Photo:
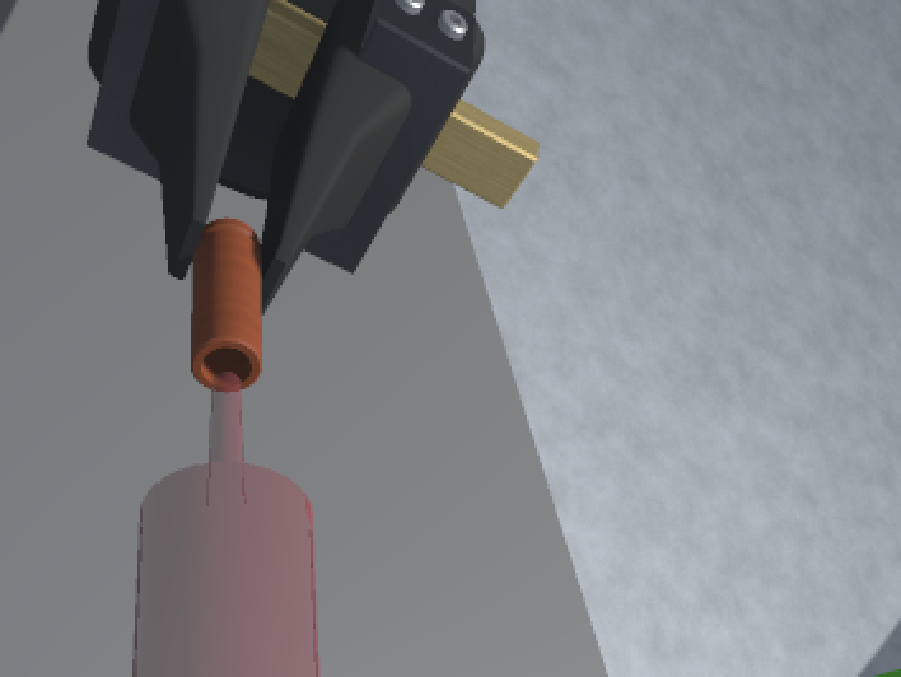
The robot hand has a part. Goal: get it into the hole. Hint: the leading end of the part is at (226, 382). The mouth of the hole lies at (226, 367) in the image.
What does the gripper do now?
It's lined up and straight, so guide it straight in.
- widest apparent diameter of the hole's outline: 51 px
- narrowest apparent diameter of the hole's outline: 39 px
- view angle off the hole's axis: 45 degrees
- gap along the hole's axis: 2.8 mm
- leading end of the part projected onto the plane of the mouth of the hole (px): (226, 367)
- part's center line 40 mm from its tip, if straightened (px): (226, 627)
